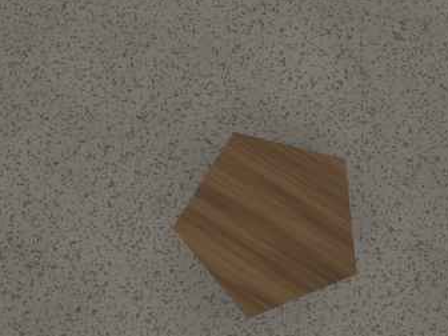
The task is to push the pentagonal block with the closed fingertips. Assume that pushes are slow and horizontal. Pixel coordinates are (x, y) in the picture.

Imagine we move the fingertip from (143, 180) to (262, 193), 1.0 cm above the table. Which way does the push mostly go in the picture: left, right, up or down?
right

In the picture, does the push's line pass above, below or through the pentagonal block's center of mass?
Above it

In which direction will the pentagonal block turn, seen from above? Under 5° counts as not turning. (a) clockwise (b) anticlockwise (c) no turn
a
